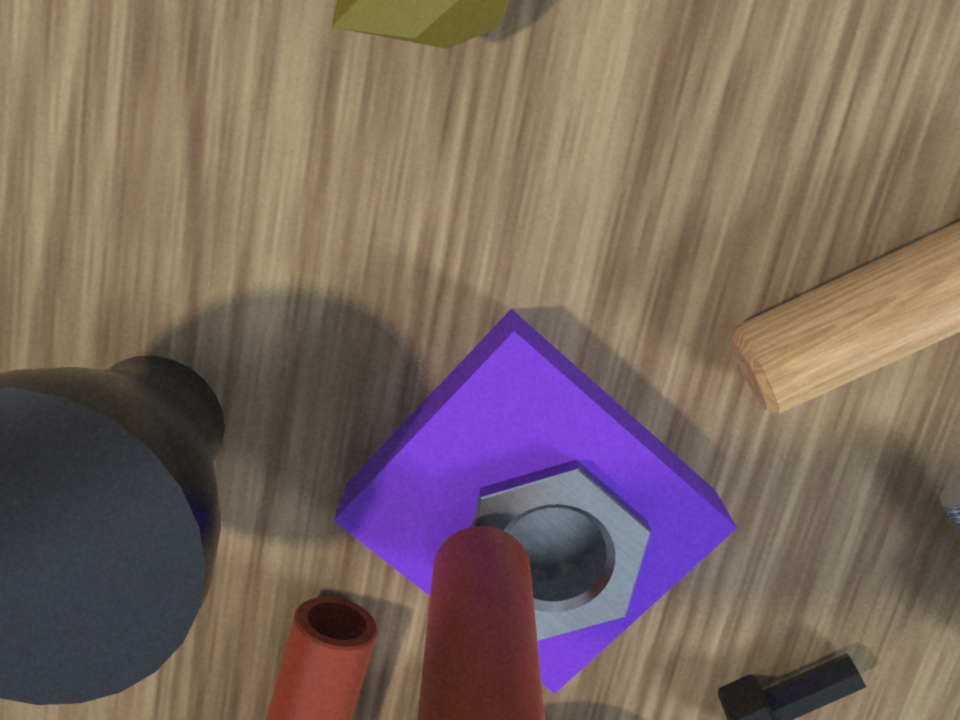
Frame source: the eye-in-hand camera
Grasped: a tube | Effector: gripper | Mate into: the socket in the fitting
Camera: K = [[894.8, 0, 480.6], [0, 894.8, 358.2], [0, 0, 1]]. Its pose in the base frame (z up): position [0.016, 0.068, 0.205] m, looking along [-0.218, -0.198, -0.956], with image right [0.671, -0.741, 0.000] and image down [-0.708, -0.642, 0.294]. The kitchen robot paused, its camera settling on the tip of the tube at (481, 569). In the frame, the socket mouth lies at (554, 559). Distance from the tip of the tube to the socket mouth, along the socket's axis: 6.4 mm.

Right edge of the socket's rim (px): (607, 555)
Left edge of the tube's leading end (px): (433, 573)
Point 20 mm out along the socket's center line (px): (562, 609)
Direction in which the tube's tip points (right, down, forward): [0.00, -0.29, 0.96]
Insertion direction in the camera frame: [0.00, -0.29, 0.96]
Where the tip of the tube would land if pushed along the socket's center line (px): (481, 555)

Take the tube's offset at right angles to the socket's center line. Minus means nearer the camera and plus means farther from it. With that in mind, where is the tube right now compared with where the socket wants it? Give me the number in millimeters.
-2.4 mm

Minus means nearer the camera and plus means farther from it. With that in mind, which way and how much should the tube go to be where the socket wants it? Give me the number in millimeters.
+2.4 mm

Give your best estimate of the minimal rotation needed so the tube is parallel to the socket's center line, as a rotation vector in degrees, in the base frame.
[0, 0, 0]

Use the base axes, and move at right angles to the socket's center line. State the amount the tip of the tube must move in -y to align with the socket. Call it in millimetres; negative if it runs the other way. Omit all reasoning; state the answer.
12.9

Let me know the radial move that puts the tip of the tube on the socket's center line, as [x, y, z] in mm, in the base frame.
[10.3, -12.9, 0.0]

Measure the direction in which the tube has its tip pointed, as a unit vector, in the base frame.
[0.00, 0.00, -1.00]

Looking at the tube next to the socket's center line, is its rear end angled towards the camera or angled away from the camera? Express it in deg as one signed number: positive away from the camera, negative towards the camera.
-0.1
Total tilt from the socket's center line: 0.1°
